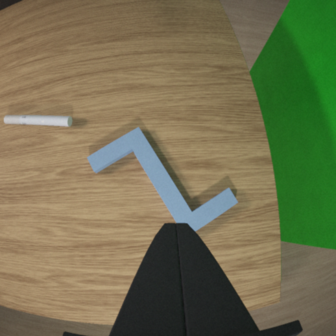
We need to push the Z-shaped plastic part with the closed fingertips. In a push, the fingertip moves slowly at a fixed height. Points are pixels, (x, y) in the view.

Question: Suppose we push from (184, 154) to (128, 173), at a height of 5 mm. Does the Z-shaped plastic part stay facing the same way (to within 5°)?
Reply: No.
